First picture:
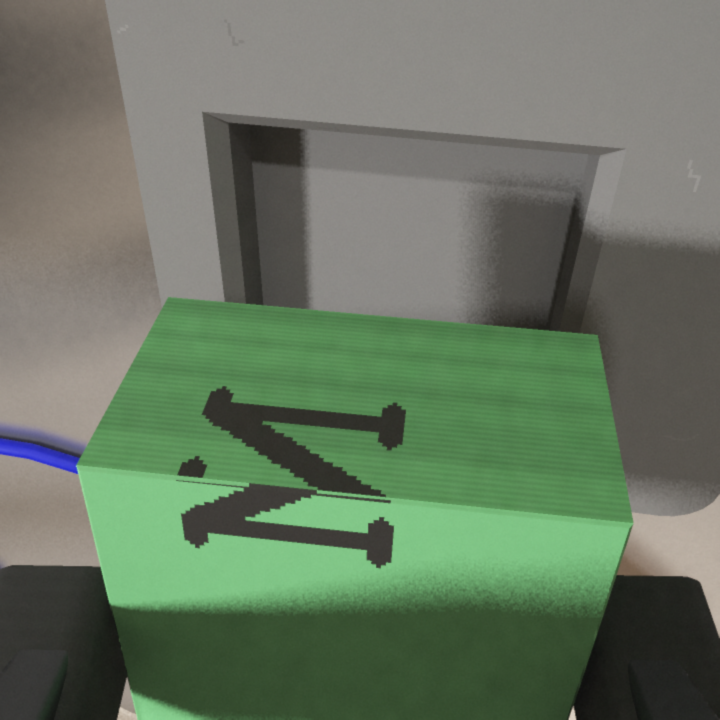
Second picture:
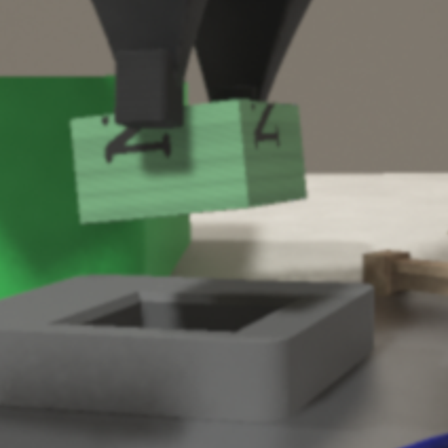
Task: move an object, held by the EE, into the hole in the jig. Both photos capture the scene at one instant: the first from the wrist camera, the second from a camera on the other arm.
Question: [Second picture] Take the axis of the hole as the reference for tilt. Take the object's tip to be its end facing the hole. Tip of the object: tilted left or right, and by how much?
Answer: Right by 5°

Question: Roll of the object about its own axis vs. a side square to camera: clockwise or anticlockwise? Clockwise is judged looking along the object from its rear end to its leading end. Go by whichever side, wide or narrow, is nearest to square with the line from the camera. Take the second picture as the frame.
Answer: Clockwise

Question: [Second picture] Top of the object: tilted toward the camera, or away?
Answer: Away

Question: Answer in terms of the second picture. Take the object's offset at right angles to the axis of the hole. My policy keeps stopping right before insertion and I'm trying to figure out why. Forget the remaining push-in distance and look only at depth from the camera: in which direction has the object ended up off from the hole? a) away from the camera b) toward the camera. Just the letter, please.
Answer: b

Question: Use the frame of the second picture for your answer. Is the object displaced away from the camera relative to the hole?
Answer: No

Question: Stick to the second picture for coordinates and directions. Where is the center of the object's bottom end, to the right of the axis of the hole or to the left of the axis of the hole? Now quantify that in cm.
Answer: 0.43 cm right

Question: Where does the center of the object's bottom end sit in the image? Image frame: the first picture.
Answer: (371, 468)

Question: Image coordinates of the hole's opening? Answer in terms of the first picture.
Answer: (398, 296)

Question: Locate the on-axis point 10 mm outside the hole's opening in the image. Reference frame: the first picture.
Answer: (387, 354)

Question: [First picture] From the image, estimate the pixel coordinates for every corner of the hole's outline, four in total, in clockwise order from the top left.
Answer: (223, 131), (601, 165), (538, 428), (250, 393)

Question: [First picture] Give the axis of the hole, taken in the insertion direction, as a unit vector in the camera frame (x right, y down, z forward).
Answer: [0.15, -0.67, 0.73]

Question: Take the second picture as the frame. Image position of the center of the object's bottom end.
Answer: (200, 210)

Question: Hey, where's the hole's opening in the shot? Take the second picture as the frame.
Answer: (182, 309)

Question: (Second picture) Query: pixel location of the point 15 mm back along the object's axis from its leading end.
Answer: (193, 143)

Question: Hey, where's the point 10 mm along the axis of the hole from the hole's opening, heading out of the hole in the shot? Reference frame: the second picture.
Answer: (181, 265)

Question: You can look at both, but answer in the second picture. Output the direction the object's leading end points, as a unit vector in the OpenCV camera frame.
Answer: [0.10, 1.00, 0.00]

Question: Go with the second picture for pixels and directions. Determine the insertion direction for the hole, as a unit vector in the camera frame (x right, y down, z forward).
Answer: [0.01, 1.00, 0.06]

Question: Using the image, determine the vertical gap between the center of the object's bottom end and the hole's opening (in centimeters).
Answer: 2.21

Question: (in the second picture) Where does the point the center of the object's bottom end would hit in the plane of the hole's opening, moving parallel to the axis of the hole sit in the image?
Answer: (201, 310)

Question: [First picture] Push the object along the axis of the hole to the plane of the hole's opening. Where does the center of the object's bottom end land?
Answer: (397, 327)

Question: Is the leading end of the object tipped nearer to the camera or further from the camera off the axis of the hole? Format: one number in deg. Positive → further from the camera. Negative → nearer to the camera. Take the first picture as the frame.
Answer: 6

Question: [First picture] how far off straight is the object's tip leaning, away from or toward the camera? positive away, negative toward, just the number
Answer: +6°
